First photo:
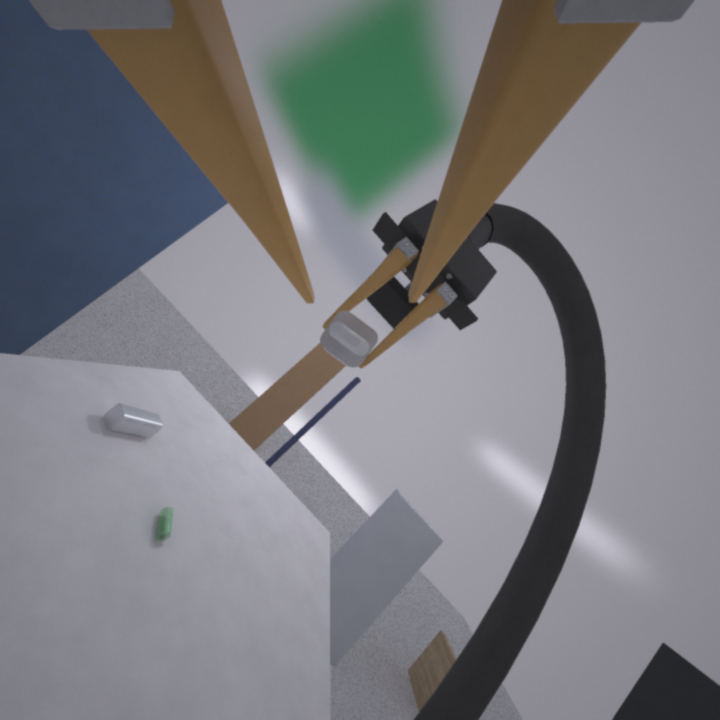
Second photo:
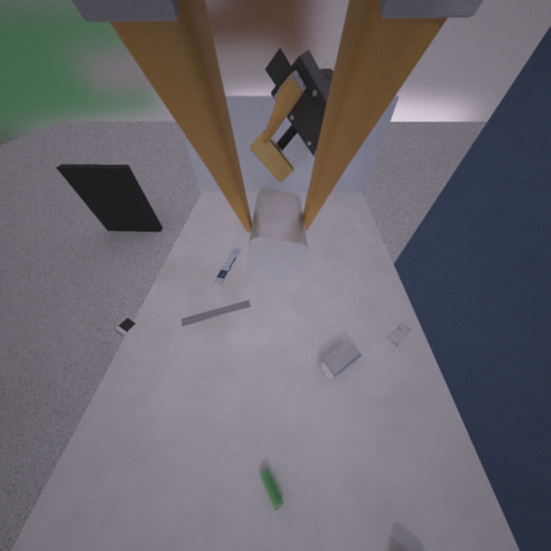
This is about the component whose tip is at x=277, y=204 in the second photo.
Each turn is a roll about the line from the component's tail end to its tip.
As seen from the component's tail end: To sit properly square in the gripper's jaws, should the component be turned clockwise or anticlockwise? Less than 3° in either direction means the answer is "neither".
anticlockwise
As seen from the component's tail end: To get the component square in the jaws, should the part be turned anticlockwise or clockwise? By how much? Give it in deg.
11° anticlockwise
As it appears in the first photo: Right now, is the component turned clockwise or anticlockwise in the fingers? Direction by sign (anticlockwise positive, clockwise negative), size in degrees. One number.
+11
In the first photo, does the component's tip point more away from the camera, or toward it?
toward
